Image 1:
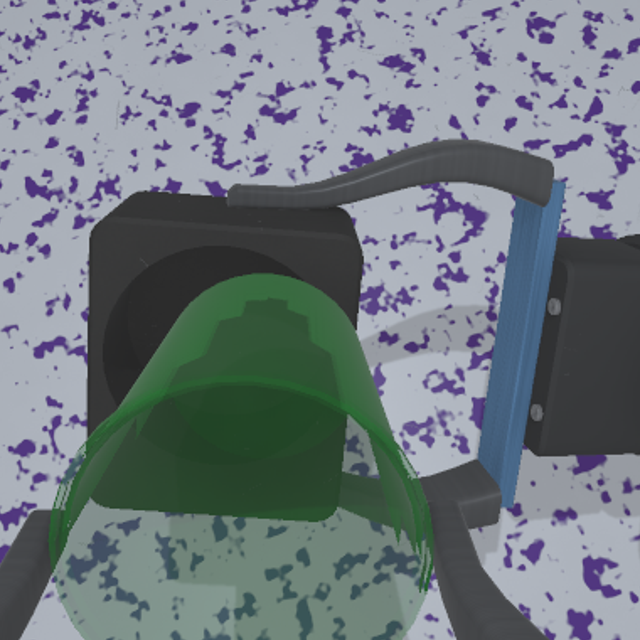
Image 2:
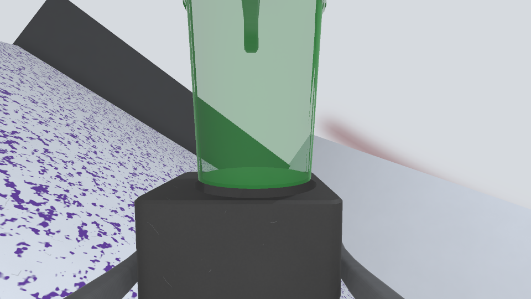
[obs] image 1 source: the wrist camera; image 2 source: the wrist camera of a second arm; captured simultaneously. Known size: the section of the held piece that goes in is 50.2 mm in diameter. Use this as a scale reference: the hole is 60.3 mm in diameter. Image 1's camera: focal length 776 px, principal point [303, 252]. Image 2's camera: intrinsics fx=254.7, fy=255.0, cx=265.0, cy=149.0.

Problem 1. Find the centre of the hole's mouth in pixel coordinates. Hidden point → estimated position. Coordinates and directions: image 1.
[220, 359]

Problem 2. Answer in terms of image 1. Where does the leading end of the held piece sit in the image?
[264, 369]

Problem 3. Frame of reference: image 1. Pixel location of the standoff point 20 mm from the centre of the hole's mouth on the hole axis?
[211, 392]

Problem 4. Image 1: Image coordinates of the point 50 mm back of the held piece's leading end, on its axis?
[251, 472]

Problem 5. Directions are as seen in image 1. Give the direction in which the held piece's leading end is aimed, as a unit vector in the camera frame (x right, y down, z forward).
[0.00, -0.24, 0.97]

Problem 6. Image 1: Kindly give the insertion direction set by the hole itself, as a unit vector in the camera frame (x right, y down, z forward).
[-0.01, -0.24, 0.97]

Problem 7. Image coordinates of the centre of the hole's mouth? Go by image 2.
[255, 182]

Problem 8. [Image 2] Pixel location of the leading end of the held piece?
[254, 176]

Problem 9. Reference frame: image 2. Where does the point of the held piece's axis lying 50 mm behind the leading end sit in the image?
[255, 64]

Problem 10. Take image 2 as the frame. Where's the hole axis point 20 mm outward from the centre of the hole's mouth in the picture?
[255, 142]

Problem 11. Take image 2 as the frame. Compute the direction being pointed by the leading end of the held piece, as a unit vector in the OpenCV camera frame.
[0.00, 1.00, 0.07]

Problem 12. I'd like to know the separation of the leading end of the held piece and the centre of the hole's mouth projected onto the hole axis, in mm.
5.0 mm

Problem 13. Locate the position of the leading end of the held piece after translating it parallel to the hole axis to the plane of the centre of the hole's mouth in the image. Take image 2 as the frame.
[254, 187]

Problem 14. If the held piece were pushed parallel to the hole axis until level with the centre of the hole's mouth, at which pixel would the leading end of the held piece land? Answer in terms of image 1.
[264, 362]

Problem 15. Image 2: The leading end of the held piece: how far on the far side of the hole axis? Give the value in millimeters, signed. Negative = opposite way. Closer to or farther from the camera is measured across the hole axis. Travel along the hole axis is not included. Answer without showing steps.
-11.5

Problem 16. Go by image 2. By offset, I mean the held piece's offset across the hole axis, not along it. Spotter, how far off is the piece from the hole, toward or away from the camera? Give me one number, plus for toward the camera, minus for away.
+11.5 mm

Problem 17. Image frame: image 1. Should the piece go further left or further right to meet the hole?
left
